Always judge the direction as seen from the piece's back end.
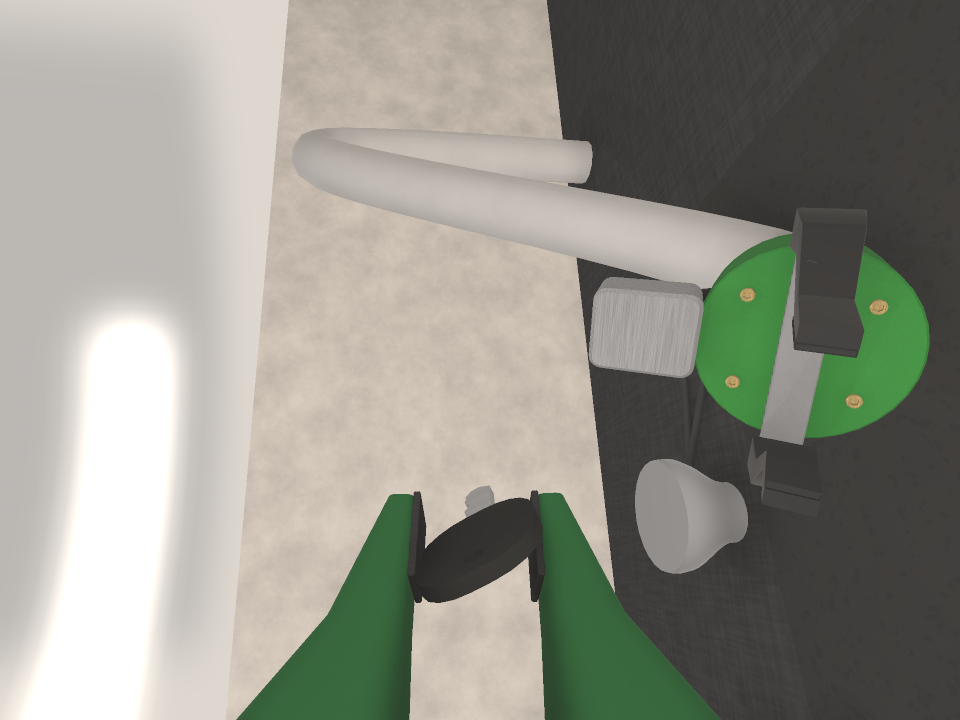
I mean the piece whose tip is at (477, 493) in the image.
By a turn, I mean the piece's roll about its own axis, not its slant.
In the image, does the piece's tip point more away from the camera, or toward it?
away
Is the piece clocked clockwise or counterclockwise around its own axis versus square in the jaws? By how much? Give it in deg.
counterclockwise, 28°
